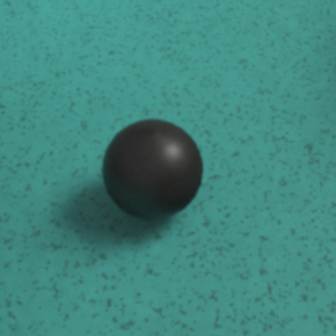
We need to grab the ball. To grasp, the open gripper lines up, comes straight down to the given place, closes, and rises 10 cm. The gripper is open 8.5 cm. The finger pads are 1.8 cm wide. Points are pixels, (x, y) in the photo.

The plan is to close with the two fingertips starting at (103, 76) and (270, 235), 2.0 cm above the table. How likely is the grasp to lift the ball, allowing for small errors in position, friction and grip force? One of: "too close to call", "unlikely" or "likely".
too close to call
